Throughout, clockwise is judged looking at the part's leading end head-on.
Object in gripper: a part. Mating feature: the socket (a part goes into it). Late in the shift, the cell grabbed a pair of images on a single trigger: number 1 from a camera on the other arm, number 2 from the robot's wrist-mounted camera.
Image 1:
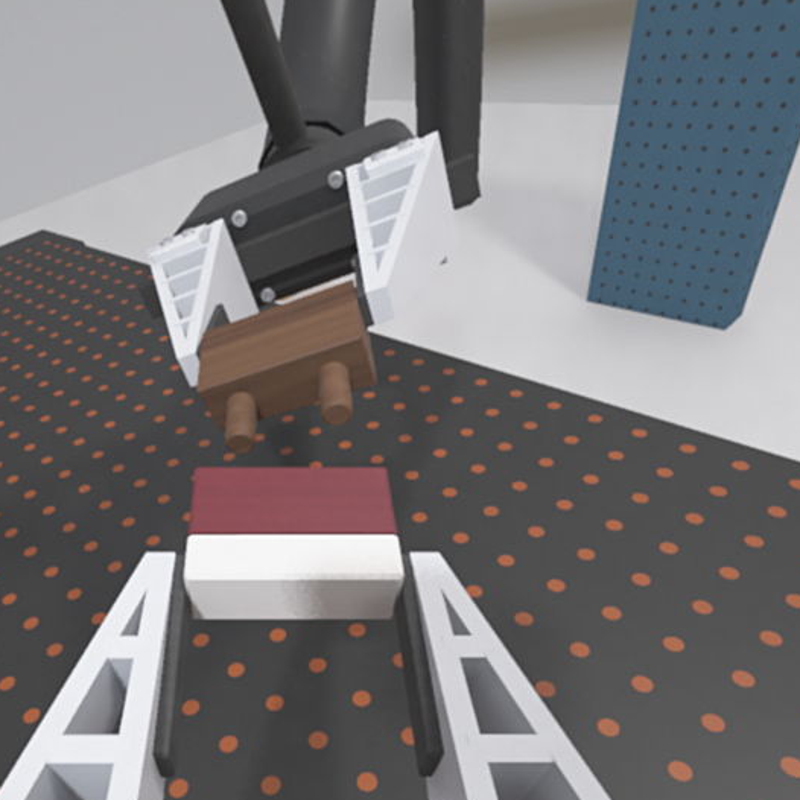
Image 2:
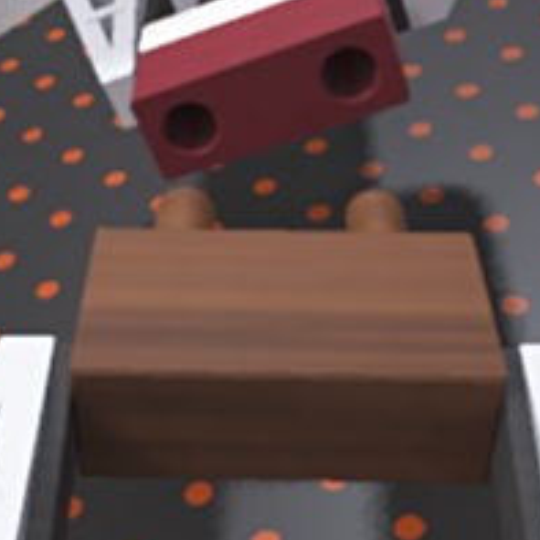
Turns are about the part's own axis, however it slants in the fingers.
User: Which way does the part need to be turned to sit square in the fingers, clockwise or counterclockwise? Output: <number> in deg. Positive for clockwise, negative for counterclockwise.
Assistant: 0.0
